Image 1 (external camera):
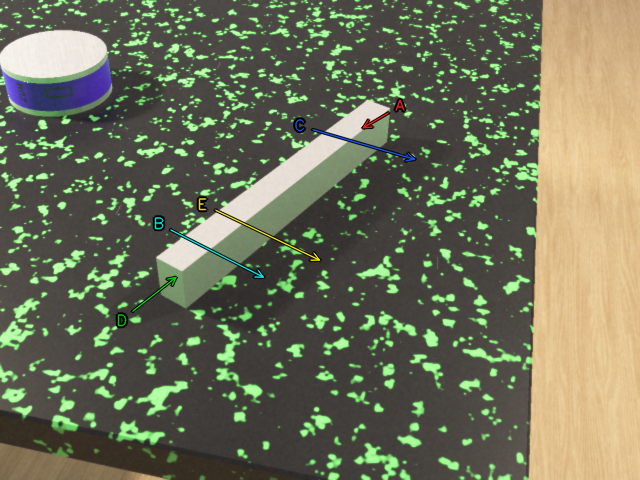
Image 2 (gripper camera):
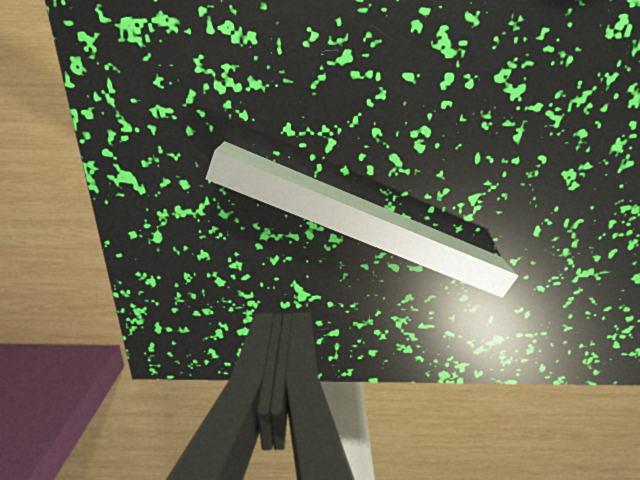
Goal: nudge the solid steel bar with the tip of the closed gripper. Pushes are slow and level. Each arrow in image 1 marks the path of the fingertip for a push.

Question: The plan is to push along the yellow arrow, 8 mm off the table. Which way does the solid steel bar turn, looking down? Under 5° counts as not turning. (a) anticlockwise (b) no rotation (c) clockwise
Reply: a
